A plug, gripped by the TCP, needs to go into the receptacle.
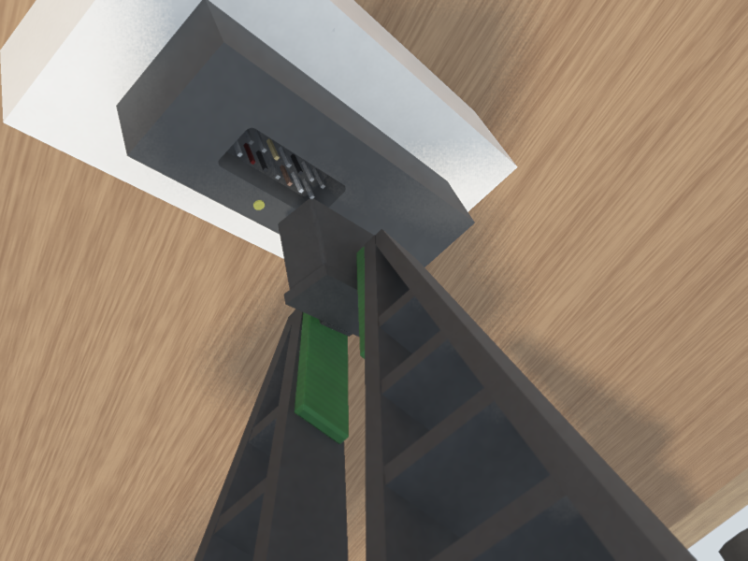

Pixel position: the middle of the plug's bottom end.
[340, 237]
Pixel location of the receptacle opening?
[285, 176]
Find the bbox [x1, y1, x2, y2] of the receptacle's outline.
[215, 125, 348, 220]
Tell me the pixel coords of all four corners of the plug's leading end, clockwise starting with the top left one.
[275, 224], [310, 195], [399, 249], [366, 273]
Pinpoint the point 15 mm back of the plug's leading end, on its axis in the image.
[357, 305]
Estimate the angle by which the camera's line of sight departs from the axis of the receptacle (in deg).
41°
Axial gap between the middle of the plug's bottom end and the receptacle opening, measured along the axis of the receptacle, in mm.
10.8 mm
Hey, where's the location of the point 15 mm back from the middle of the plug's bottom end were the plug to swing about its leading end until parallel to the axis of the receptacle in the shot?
[369, 297]
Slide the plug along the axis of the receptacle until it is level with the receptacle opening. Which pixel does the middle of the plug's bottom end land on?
[322, 199]
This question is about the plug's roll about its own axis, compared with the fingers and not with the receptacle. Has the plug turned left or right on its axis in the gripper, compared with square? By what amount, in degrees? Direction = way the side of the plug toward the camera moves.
0°
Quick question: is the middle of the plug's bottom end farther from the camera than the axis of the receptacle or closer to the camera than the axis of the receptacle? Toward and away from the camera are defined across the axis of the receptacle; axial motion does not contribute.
farther
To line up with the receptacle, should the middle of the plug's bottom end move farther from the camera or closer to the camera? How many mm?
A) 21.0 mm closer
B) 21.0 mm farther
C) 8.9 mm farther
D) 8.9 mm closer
D
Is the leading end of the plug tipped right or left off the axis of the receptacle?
right
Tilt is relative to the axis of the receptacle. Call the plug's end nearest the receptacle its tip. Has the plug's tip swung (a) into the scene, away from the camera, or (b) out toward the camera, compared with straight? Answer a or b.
b
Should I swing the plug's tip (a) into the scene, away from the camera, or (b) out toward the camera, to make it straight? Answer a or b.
a
